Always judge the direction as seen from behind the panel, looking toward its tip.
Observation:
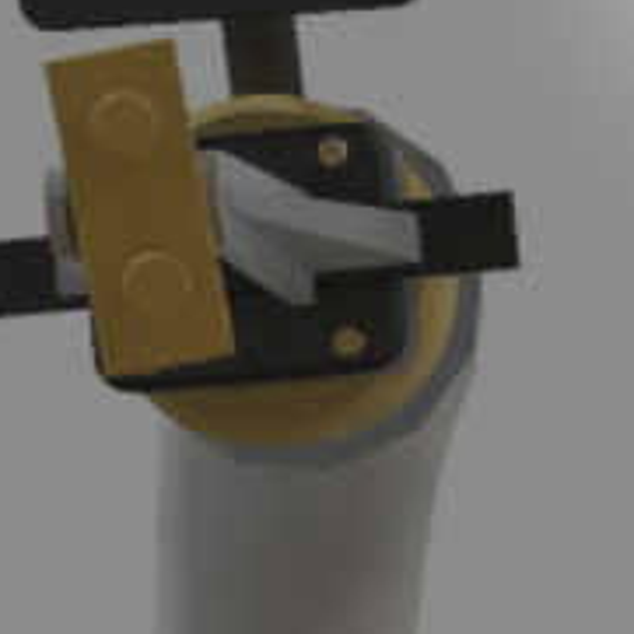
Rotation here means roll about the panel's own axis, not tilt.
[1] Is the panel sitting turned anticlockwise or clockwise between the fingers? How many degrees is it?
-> 6° clockwise
